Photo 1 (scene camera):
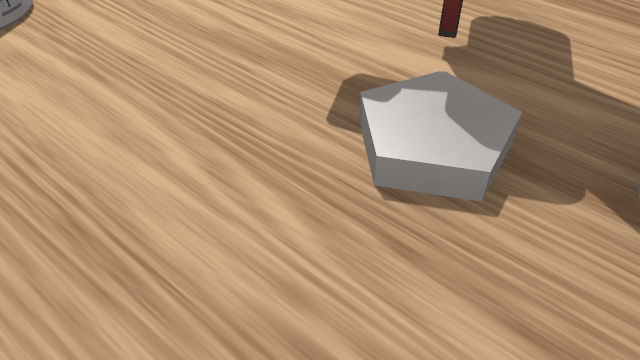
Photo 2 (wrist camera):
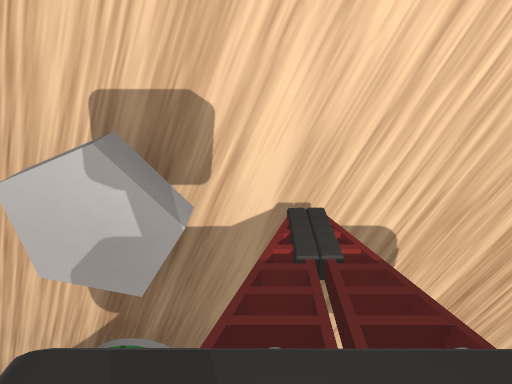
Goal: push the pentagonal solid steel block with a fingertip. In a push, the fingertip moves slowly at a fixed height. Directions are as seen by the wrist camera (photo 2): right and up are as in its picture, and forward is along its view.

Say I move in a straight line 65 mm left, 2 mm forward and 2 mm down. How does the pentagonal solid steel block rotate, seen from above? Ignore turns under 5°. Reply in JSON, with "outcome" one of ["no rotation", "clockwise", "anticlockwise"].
{"outcome": "no rotation"}

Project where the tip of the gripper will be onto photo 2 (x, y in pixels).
(158, 222)

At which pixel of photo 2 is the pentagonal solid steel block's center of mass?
(102, 221)

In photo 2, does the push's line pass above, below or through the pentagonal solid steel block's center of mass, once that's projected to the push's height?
Through it
